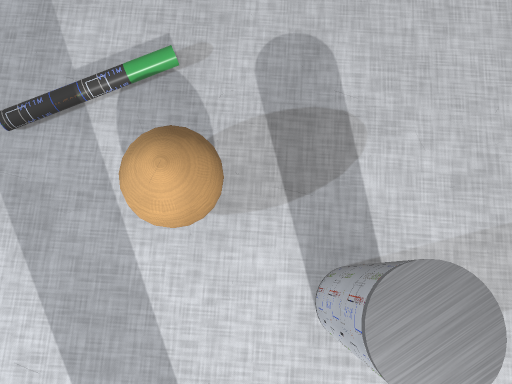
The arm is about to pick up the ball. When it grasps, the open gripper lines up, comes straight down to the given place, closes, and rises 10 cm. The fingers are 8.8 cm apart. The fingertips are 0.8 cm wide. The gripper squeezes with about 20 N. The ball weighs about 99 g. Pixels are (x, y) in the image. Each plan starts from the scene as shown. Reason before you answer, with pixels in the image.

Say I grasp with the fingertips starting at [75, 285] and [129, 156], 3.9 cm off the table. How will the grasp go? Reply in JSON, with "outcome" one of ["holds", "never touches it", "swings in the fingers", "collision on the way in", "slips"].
Way in: a finger hits the ball at [127, 151].
Answer: {"outcome": "collision on the way in"}

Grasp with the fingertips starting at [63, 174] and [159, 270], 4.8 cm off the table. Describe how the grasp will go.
Way in: clear.
Between the pads: nothing. They close 1.2 cm to the side of it.
Answer: The fingers miss it, and close on air.
